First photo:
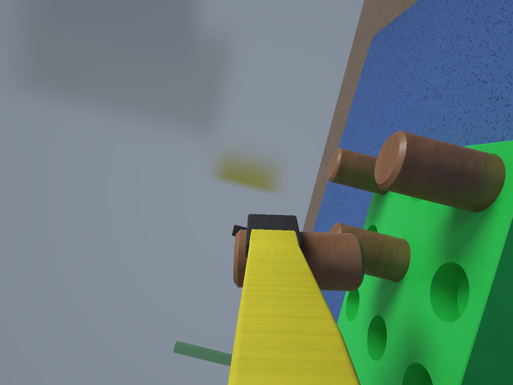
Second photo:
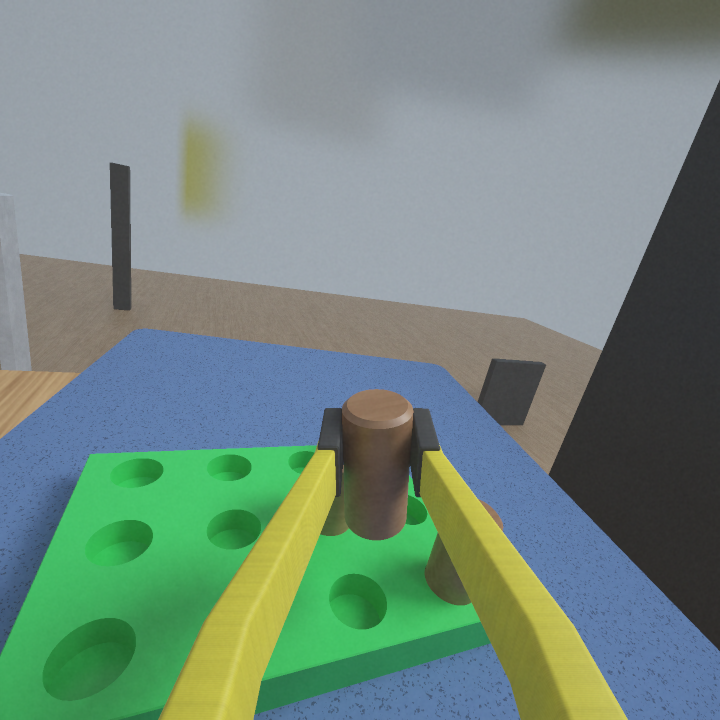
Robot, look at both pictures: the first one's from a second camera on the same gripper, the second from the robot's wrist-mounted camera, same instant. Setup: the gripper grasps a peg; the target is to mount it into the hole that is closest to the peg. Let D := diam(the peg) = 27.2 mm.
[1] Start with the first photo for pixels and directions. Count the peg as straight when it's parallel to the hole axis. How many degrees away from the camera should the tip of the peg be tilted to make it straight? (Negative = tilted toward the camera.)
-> 2°
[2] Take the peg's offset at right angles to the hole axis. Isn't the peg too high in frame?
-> Yes
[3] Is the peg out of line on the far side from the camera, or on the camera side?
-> On the far side from the camera, 6 mm.
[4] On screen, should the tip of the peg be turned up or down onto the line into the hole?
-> down
